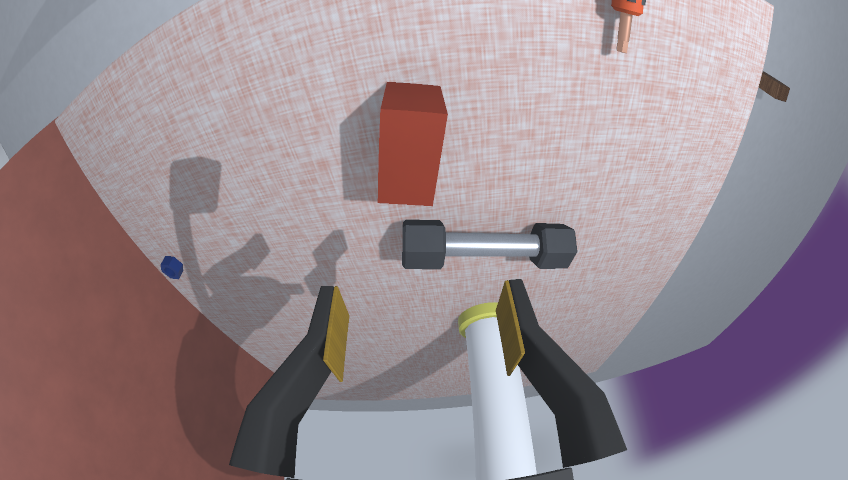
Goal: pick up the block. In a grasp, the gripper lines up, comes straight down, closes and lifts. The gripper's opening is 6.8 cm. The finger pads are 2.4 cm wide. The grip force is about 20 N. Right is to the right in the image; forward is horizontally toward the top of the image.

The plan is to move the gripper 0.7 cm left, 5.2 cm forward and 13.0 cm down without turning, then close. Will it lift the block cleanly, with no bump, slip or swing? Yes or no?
No
